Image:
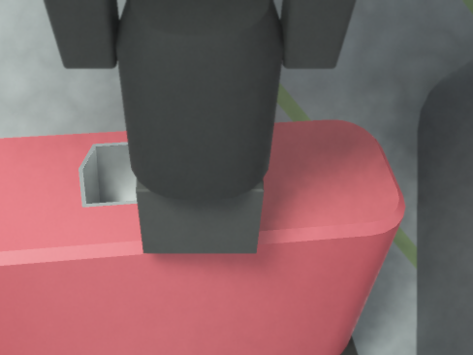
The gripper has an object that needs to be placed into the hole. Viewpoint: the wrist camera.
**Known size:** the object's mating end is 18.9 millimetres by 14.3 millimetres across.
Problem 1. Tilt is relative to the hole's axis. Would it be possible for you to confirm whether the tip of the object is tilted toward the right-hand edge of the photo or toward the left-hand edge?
It is tilted toward the right-hand edge.

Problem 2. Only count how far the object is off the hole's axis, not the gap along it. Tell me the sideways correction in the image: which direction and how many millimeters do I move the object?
Left, 11.7 mm

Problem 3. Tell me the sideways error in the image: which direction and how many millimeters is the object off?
Right, 11.7 mm

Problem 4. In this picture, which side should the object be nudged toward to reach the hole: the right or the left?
It should be nudged toward the left.

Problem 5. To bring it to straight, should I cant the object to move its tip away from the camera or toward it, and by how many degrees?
Tip toward the camera, 5°

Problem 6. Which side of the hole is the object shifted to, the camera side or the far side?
The camera side, 13.7 mm.

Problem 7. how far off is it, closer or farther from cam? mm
closer, 13.7 mm

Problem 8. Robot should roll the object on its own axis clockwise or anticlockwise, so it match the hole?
anticlockwise

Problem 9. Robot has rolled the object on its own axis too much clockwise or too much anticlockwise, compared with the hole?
clockwise

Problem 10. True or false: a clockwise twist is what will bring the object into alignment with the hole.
False
